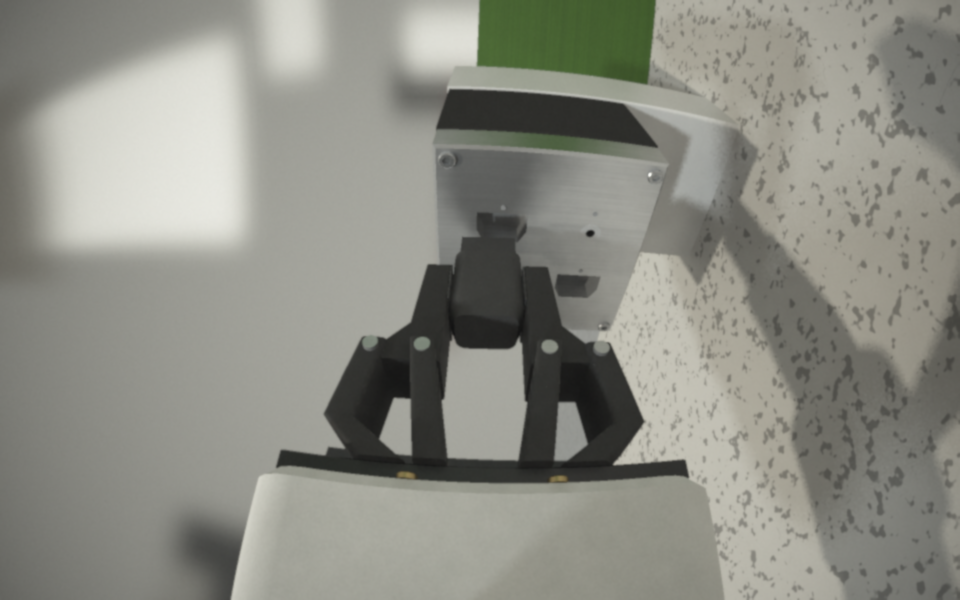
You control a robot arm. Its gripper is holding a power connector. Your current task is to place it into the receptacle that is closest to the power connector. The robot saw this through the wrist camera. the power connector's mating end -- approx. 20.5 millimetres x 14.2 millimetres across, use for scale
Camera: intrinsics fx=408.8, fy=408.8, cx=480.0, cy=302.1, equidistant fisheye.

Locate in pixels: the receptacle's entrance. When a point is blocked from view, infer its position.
[501, 227]
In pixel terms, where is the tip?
[488, 251]
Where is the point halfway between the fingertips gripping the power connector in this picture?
[487, 288]
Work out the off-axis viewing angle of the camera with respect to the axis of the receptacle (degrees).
35.7°
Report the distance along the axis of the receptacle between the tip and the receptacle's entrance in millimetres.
10 mm
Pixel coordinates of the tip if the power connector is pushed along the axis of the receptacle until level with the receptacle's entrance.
[488, 236]
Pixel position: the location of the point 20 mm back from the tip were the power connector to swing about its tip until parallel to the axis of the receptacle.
[487, 286]
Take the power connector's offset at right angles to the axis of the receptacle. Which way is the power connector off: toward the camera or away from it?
Away from the camera, 4 mm.
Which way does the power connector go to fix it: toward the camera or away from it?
Toward the camera, 4 mm.
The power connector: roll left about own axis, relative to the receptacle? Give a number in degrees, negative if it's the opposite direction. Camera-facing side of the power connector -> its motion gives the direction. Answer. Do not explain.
1.7
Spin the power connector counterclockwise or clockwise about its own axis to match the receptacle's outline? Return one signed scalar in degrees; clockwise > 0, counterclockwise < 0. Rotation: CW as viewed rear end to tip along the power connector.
1.7
